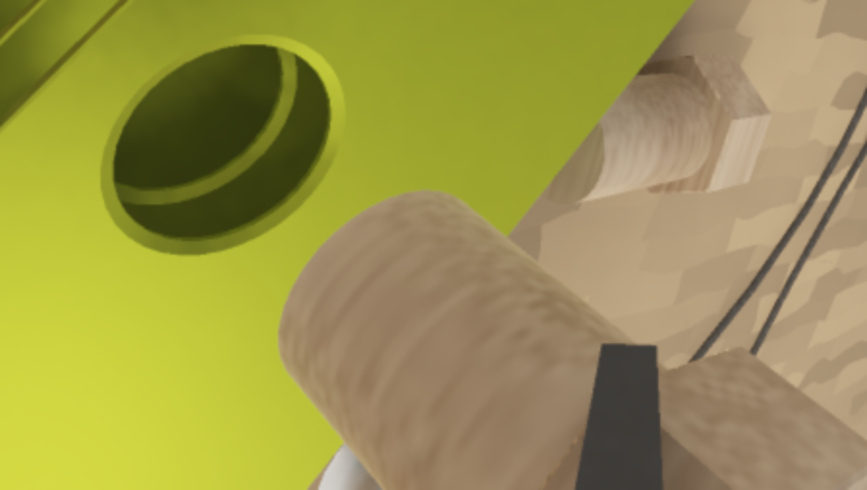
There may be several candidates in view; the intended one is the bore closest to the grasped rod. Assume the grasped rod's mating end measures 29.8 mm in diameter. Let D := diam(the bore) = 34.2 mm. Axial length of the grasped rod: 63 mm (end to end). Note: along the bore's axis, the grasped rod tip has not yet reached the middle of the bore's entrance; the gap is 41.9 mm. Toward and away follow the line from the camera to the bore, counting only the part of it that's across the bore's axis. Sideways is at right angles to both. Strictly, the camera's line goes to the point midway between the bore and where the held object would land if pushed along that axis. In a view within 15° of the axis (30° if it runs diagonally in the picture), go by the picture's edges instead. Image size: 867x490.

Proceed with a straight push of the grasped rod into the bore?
Yes. It's lined up and straight, so push it straight in.

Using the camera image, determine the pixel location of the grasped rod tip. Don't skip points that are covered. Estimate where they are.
[387, 291]

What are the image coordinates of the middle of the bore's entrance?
[234, 147]

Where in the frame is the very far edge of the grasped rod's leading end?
[434, 337]

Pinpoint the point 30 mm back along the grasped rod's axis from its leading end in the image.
[533, 436]

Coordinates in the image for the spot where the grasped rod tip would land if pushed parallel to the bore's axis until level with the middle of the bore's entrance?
[239, 148]

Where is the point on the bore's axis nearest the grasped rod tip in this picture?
[381, 291]
